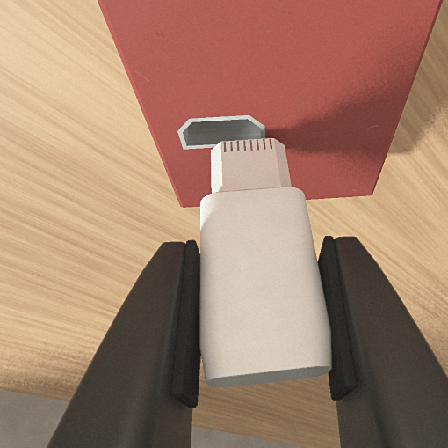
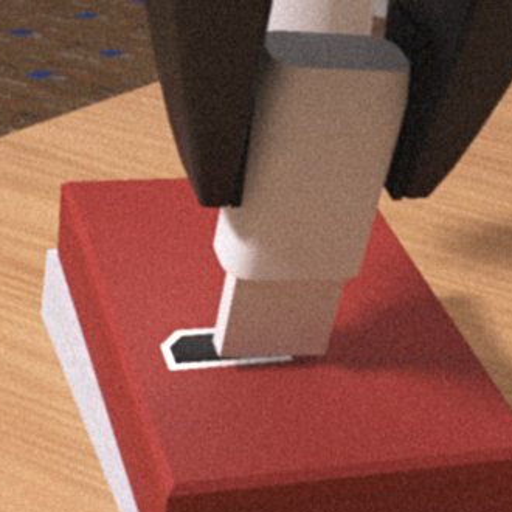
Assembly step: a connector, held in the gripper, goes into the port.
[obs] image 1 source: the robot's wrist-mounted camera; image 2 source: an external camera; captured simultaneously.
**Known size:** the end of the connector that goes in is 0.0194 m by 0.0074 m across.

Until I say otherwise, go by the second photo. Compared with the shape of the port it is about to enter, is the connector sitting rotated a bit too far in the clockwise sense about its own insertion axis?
Yes

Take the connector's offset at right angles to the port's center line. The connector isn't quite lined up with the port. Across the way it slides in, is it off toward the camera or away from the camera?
toward

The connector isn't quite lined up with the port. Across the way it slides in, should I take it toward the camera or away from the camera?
away

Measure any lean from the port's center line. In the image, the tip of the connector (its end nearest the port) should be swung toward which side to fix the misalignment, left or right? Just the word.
right

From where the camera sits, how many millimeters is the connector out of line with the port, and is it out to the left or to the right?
7 mm, to the right
